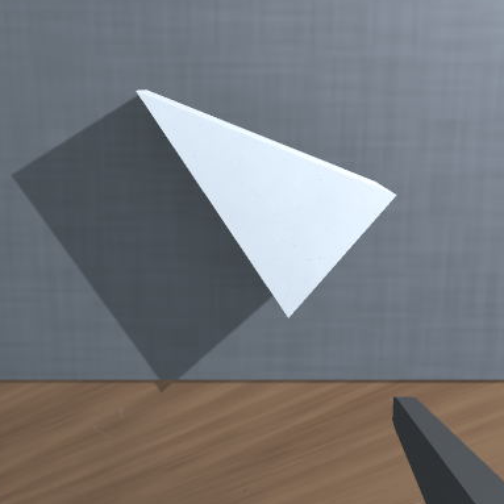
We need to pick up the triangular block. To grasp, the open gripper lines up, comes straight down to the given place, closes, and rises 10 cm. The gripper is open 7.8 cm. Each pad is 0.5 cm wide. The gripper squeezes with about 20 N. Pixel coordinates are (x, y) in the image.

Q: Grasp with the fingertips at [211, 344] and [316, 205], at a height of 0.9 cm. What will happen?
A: A finger hits the triangular block on the way in.
